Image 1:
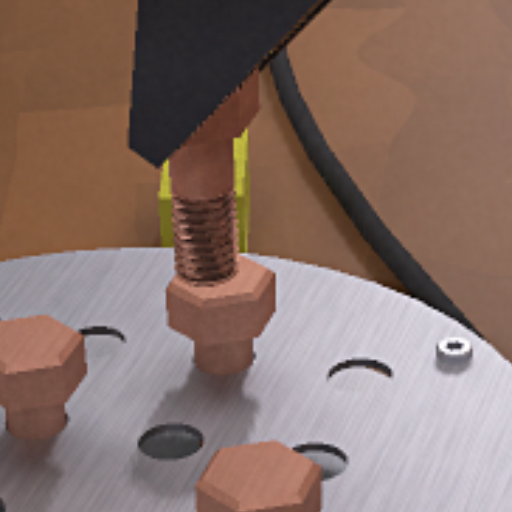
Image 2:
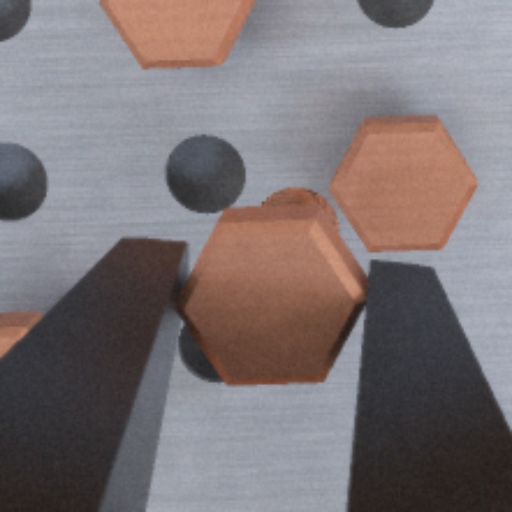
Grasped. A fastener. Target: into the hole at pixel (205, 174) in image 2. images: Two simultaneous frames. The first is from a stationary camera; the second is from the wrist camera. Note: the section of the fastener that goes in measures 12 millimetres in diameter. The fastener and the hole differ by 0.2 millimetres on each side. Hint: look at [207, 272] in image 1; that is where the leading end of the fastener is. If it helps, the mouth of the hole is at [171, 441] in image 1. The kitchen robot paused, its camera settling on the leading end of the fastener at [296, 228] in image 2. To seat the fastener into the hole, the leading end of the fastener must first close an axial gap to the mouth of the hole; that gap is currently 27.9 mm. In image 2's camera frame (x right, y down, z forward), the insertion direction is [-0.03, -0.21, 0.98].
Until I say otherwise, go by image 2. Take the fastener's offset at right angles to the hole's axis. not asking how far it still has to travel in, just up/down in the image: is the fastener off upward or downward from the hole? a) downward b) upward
a
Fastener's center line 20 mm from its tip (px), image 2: [284, 263]
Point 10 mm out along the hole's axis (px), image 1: [168, 396]
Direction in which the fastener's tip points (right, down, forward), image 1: [0.12, 0.77, 0.62]
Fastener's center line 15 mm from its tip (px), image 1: [203, 198]
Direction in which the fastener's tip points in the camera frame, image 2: [-0.02, -0.21, 0.98]
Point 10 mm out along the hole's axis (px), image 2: [197, 186]
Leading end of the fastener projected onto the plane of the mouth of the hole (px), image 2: [307, 190]
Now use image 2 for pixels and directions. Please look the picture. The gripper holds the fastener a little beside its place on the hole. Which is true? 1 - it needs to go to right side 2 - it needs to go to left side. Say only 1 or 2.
2
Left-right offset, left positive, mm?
-15.9 mm
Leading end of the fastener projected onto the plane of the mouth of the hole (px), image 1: [213, 399]
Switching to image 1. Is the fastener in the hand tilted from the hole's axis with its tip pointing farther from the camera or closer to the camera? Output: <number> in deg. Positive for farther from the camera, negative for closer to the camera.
+1
